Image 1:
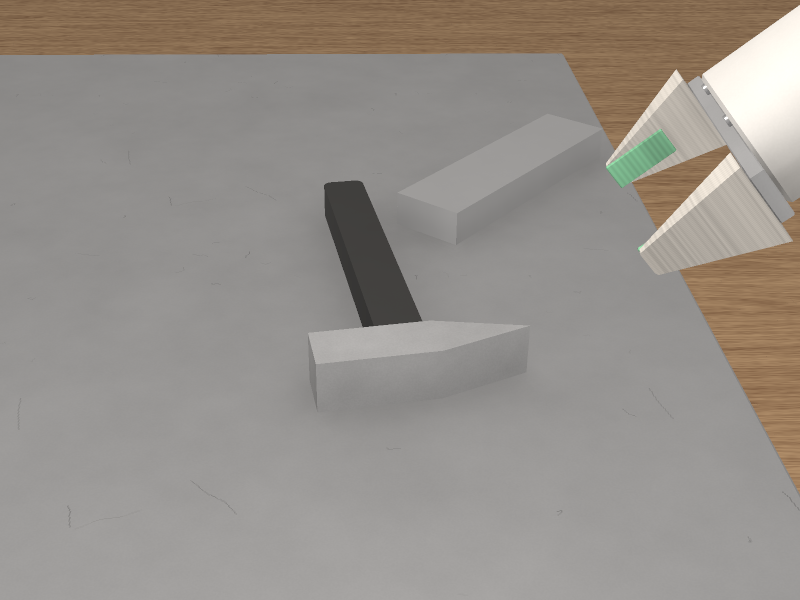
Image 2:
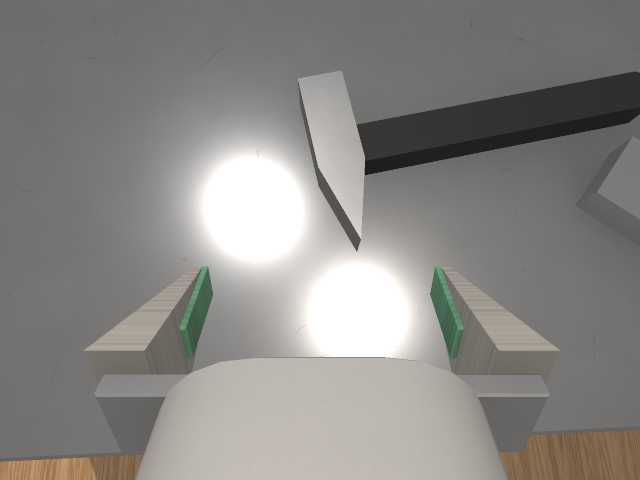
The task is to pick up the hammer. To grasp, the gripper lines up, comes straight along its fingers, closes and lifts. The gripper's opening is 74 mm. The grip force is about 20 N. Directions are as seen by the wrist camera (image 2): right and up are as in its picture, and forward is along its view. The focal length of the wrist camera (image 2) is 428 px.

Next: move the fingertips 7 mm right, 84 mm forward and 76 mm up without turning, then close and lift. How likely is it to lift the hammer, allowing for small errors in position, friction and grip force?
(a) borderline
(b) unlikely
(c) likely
a

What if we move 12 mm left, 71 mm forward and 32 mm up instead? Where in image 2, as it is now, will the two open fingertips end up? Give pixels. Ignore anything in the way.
[223, 204] and [371, 203]

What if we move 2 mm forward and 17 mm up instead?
[212, 229] and [430, 228]

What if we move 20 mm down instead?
[211, 339] and [432, 339]

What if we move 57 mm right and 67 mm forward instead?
[361, 267] and [512, 267]

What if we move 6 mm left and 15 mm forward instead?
[205, 276] and [405, 276]

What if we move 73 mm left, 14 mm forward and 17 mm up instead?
[22, 230] and [223, 230]

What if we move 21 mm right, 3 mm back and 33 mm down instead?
[273, 383] and [499, 383]
